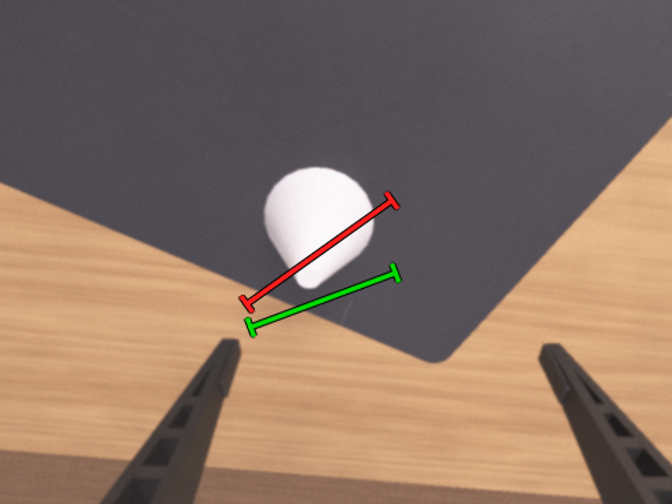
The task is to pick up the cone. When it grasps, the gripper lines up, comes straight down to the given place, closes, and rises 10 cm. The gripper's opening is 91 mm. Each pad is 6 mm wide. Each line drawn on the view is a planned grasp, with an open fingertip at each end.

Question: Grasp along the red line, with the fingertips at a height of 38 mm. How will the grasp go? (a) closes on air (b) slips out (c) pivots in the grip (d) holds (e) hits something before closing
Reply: d
